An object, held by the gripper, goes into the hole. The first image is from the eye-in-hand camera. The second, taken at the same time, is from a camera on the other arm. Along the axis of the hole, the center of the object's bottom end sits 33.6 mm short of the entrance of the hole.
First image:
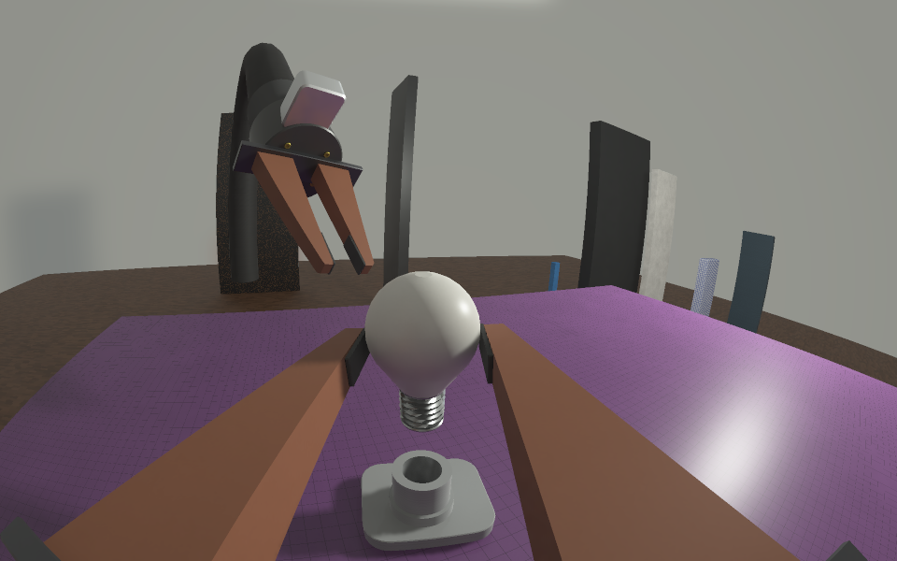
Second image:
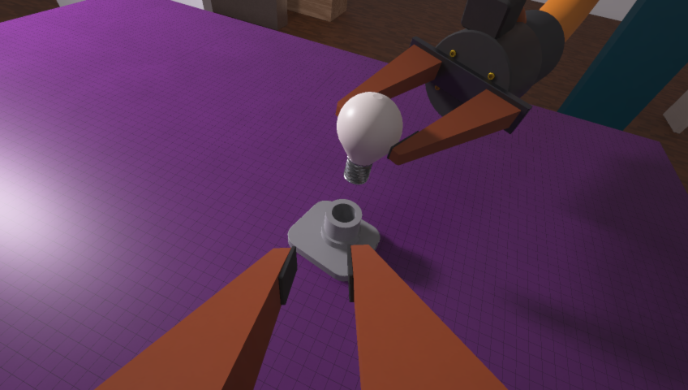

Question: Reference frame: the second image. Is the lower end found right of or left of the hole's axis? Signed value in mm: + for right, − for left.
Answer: 3.6
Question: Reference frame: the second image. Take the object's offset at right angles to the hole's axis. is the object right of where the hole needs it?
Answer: yes
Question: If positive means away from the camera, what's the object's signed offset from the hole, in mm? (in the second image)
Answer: +4.6 mm
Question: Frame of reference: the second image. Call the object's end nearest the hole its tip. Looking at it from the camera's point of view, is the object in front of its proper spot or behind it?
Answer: behind
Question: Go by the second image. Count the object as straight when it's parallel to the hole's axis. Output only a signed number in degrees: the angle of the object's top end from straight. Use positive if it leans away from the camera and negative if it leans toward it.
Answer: 3.5
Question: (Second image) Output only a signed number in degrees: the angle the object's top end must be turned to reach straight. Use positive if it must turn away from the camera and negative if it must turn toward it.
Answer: -3.5
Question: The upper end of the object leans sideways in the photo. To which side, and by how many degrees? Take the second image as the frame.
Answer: Right, 3.5°
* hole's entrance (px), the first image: (421, 469)
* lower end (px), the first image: (422, 419)
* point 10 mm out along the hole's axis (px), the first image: (422, 453)
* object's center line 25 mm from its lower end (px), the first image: (422, 365)
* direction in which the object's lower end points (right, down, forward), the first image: [-0.04, 0.96, 0.29]
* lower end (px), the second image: (355, 176)
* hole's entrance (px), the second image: (343, 212)
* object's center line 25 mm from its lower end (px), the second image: (364, 146)
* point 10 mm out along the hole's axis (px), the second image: (345, 204)
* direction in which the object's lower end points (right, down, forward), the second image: [-0.18, 0.69, 0.70]
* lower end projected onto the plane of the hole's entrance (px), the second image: (349, 209)
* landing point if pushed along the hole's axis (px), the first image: (421, 478)
